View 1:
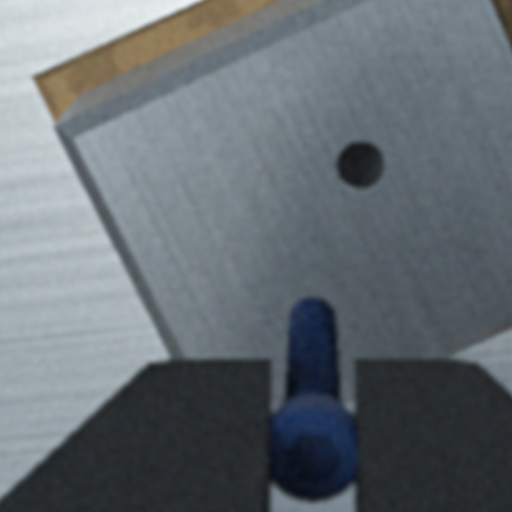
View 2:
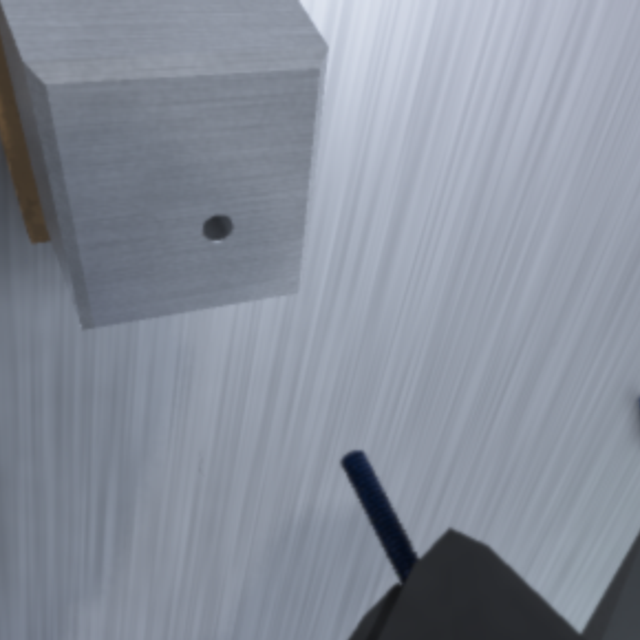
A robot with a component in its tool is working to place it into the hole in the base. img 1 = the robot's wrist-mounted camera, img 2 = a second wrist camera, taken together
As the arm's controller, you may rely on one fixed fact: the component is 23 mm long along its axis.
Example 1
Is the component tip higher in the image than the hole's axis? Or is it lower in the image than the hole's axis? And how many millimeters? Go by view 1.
1 mm lower
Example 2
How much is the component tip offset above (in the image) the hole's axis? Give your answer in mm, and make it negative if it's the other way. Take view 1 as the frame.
-1
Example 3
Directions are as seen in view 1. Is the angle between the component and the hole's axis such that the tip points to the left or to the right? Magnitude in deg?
1° right
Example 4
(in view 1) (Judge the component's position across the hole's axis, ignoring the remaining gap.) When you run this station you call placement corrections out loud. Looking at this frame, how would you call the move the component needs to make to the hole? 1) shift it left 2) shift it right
2
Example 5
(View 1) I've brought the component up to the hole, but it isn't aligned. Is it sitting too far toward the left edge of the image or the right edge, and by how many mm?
The left edge, 5 mm
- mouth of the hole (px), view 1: (361, 166)
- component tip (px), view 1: (312, 318)
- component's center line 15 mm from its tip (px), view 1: (312, 400)
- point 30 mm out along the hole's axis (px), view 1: (382, 247)
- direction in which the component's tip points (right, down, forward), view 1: [0.00, -0.25, 0.97]
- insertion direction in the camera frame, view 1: [-0.02, -0.25, 0.97]
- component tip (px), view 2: (352, 457)
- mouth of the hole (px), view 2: (218, 229)
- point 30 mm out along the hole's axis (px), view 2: (299, 399)
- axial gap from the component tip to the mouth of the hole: 43 mm
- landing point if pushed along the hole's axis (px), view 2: (224, 196)
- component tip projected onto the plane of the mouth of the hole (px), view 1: (303, 181)
